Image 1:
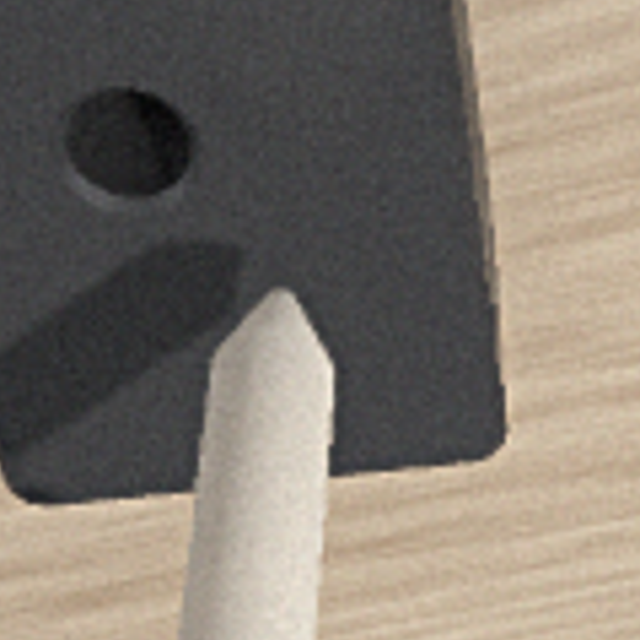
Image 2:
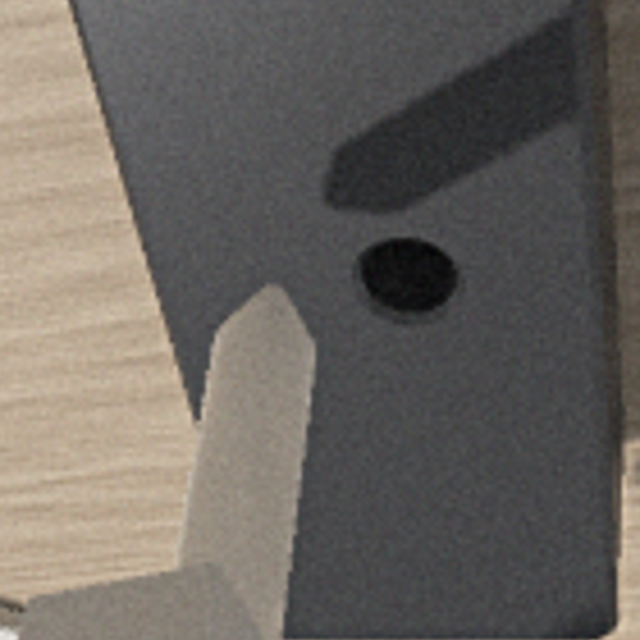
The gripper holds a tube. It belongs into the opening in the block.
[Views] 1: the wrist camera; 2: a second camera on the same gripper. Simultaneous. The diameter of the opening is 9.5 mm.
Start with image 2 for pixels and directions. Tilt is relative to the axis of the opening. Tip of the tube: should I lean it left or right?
Right.

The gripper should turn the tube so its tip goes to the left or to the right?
So the tip goes to the right.

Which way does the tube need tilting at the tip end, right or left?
Right

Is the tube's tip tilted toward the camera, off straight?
No.

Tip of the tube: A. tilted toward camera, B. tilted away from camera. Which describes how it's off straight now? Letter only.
B

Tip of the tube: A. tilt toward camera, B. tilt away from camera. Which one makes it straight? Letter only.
A

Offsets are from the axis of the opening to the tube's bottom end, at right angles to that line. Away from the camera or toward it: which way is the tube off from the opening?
toward

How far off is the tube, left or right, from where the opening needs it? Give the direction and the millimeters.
12 mm left
